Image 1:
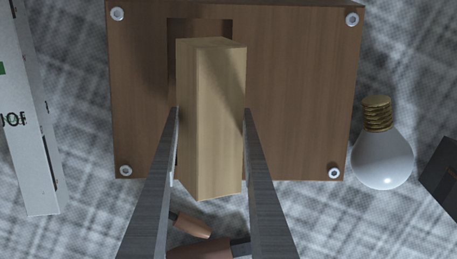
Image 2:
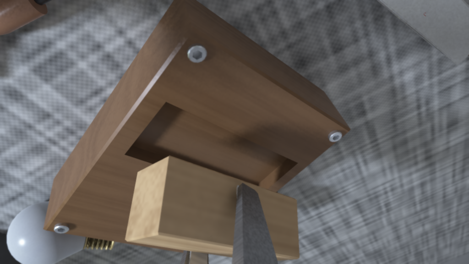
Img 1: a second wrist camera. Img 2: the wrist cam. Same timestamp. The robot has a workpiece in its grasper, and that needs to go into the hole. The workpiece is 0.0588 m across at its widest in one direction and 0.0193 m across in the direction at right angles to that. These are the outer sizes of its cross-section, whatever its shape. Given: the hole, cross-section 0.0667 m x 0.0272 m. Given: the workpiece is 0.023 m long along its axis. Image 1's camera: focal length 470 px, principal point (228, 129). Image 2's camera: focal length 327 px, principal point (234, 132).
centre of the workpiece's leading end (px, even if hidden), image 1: (198, 109)
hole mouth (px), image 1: (199, 96)
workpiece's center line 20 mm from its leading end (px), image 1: (218, 124)
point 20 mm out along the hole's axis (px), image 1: (197, 111)
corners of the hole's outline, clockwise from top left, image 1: (166, 17), (232, 19), (228, 166), (169, 165)
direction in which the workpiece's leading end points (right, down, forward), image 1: [-0.43, -0.32, 0.84]
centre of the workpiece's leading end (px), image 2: (224, 185)
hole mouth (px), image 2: (220, 159)
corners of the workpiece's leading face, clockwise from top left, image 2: (140, 170), (169, 155), (294, 198), (261, 206)
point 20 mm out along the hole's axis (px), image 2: (231, 201)
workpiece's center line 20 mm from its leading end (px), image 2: (221, 243)
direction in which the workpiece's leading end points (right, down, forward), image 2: [0.04, -0.89, 0.46]
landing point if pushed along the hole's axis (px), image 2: (217, 158)
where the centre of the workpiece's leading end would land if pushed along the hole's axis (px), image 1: (199, 99)
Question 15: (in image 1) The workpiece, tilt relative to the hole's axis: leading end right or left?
left
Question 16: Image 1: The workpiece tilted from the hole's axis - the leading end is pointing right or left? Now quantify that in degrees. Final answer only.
left, 24°
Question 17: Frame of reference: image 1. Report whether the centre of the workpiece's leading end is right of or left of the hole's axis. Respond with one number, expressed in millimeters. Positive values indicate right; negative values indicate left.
0.1
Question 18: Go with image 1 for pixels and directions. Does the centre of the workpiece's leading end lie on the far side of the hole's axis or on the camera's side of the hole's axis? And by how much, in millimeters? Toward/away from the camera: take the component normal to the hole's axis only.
far side, 1.4 mm
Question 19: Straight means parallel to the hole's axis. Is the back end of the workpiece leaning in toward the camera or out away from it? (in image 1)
toward
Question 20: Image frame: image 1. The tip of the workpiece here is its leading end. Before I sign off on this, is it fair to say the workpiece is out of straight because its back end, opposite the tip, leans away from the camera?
No
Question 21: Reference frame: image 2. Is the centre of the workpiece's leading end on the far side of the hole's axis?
no
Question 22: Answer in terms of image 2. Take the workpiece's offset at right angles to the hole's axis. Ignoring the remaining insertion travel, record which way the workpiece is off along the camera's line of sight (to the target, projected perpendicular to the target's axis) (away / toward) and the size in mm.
Toward, 1.1 mm
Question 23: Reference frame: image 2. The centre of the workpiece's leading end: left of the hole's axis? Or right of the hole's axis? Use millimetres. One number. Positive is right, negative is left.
-1.0
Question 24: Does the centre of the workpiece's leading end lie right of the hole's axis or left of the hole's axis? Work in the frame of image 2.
left
